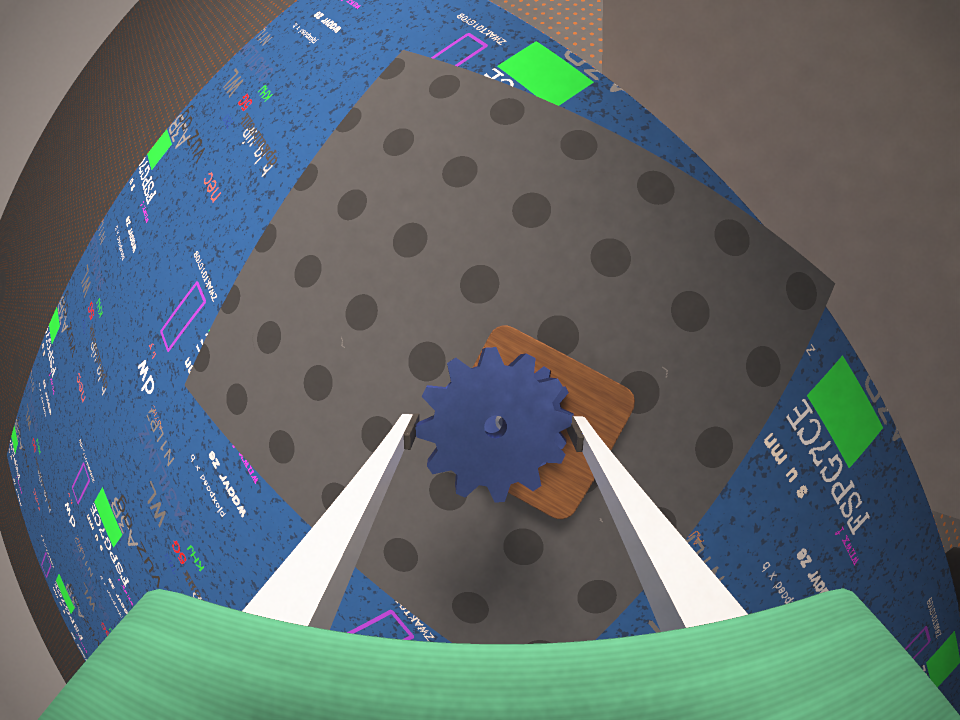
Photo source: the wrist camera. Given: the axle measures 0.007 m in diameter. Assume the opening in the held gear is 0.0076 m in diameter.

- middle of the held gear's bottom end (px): [491, 422]
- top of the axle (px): [503, 421]
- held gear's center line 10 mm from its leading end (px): [495, 426]
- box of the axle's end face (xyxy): [498, 416, 508, 426]
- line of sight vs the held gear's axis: 10 degrees
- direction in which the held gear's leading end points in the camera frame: [-0.09, 0.00, 1.00]
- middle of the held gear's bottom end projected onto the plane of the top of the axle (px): [497, 420]

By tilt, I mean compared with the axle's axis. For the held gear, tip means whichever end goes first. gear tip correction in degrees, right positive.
17

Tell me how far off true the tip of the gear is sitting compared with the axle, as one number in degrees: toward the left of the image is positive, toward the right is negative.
17°

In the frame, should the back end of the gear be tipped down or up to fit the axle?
up

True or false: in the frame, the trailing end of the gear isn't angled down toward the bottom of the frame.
False
